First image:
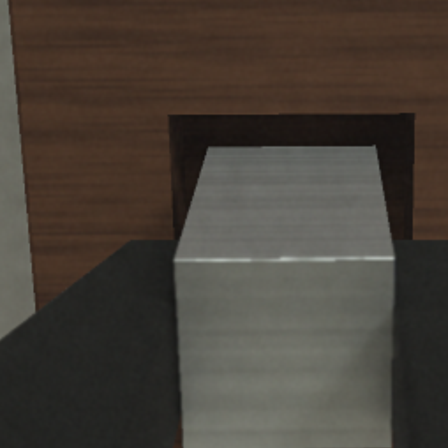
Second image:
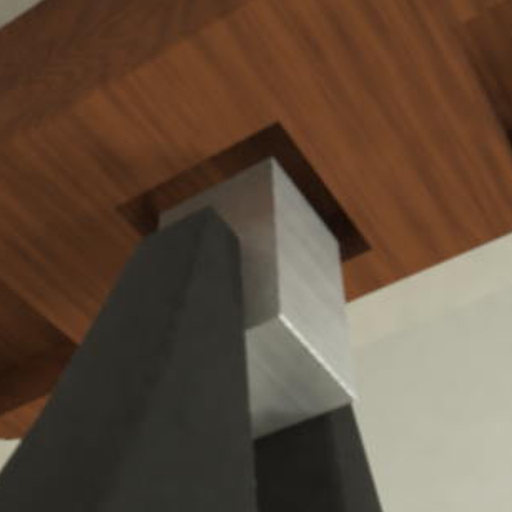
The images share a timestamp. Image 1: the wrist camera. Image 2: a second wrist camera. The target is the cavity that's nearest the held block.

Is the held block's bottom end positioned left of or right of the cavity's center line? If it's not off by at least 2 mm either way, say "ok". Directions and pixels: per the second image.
ok
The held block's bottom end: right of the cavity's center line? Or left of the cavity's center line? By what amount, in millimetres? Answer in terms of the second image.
Right, 0.5 mm
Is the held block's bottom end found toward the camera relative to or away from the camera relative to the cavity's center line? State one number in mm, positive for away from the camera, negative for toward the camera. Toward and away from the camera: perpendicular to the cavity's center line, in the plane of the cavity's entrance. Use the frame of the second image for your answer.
-0.3
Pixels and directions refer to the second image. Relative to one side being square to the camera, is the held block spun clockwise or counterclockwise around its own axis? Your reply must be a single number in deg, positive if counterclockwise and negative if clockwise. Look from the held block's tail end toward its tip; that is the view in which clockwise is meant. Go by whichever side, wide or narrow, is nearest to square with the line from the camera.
31
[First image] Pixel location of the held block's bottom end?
[293, 223]
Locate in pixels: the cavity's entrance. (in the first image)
[293, 228]
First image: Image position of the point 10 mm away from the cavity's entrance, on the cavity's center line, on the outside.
[291, 272]
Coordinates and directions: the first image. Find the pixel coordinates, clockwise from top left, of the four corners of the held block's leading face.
[208, 146], [375, 145], [374, 296], [213, 298]
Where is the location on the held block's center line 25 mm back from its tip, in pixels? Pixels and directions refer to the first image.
[286, 351]
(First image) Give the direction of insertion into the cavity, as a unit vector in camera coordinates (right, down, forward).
[-0.02, -0.27, 0.96]
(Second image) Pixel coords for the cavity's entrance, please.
[246, 229]
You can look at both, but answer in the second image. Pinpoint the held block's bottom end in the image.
[250, 228]
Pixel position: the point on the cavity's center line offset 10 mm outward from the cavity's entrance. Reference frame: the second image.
[247, 284]
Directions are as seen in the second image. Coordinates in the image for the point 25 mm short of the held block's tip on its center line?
[254, 380]
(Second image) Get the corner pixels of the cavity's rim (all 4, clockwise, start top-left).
[113, 208], [278, 120], [373, 249], [220, 317]
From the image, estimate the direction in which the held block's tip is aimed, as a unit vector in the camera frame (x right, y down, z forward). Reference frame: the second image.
[-0.01, -0.72, 0.69]
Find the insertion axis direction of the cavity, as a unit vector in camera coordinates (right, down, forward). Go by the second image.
[-0.01, -0.72, 0.69]
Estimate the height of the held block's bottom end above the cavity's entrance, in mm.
0.2 mm
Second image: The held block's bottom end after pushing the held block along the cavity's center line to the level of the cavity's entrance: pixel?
[250, 227]
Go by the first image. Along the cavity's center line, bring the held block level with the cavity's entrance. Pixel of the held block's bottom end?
[293, 223]
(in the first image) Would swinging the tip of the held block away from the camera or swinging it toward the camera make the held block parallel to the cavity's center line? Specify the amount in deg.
0°
